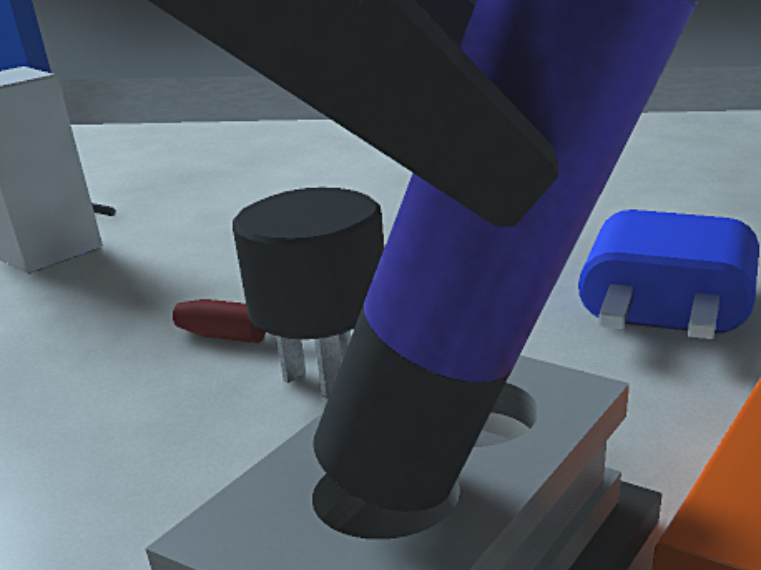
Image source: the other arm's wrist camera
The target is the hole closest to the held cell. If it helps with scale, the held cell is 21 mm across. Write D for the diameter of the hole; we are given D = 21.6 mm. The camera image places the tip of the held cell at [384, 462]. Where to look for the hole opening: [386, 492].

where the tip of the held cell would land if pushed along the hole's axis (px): [386, 492]
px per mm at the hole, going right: 6.8

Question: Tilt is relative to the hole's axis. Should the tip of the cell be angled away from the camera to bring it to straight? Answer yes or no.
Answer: no

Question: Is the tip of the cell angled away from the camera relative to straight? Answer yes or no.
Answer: yes
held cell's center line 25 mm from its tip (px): [447, 318]

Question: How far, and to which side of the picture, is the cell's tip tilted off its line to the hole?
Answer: 23° to the left

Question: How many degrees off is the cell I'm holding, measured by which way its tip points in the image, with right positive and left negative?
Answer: -23°
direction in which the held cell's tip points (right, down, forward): [-0.40, 0.72, 0.57]
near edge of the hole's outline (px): [390, 538]
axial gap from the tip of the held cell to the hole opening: 5.5 mm
